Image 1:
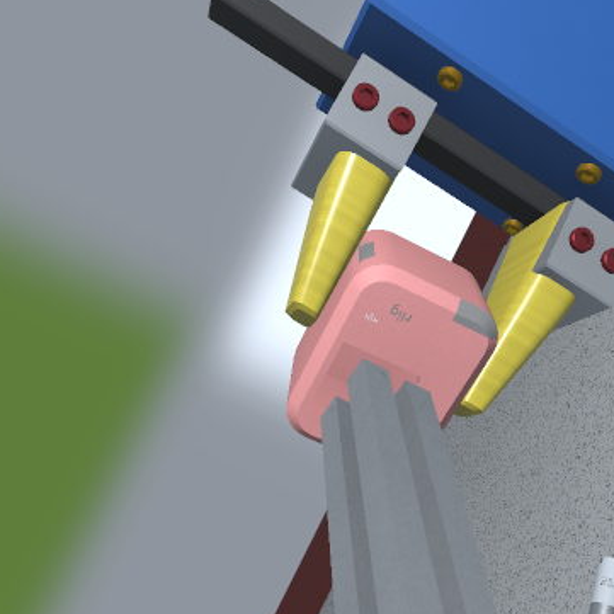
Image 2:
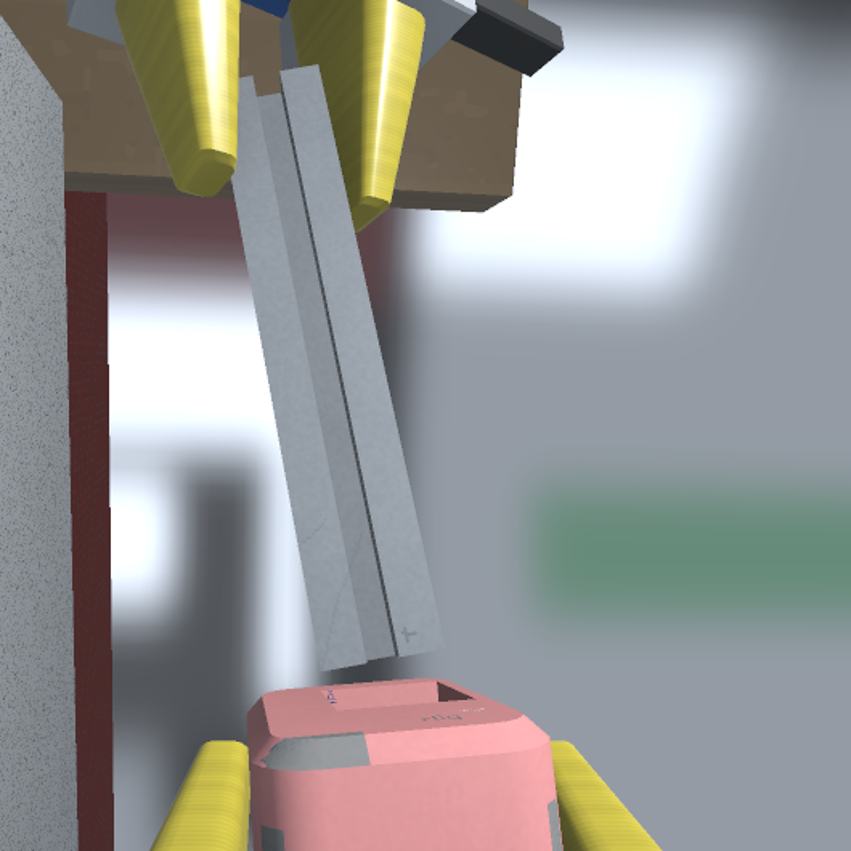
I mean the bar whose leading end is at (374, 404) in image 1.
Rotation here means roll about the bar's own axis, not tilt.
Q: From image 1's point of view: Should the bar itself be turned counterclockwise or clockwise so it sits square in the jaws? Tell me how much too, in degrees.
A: counterclockwise, 32°
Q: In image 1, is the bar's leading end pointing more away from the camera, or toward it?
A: away
